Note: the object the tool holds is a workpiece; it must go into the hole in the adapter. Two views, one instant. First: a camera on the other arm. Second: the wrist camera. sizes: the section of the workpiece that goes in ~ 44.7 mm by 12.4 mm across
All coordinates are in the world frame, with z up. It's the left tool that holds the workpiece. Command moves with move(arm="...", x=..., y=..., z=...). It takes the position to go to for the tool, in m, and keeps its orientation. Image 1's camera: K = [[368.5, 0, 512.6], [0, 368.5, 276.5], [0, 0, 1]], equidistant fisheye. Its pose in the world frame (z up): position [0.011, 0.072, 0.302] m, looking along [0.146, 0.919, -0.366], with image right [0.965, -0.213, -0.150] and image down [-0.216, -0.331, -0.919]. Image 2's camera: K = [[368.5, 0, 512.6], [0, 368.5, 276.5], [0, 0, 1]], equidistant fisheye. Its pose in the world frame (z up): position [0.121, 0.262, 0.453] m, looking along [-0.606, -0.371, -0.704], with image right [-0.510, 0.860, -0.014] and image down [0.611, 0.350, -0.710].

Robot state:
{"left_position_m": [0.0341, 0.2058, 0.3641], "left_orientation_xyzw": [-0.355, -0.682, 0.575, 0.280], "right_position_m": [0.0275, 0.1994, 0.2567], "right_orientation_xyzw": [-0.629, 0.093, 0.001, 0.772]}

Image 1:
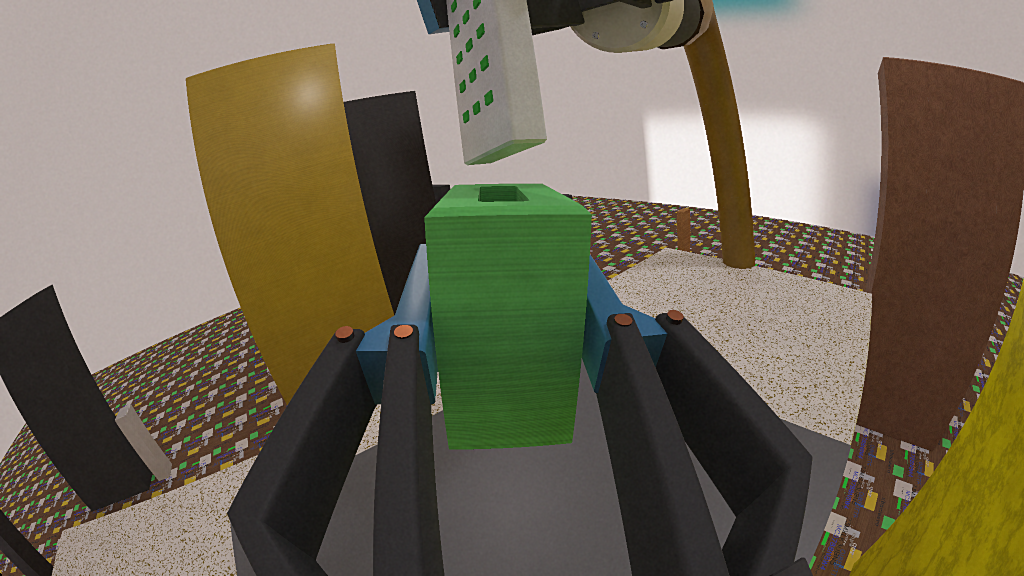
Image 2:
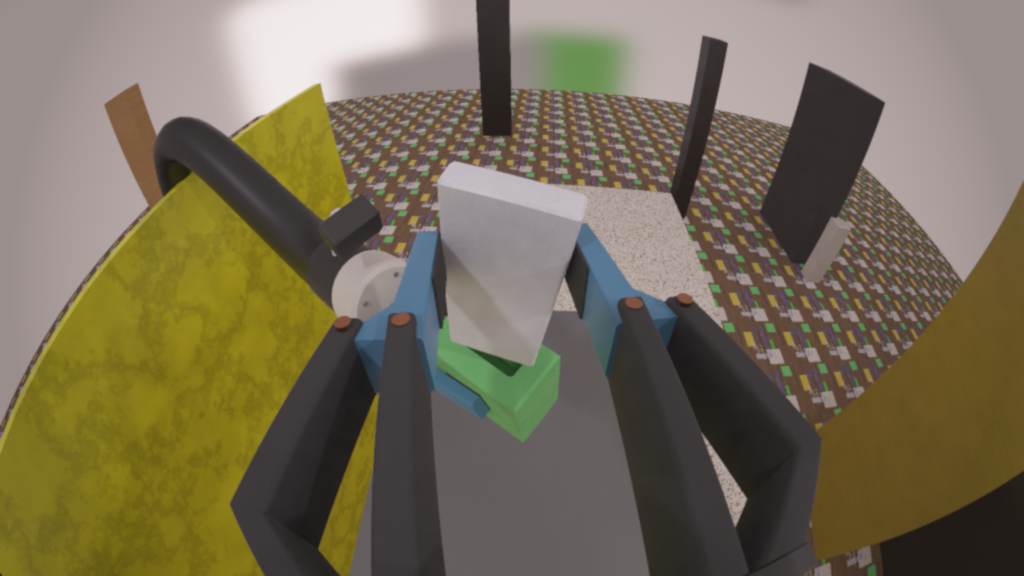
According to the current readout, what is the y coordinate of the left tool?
0.2058 m
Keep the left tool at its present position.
move(arm="left", x=0.0341, y=0.2058, z=0.3641)
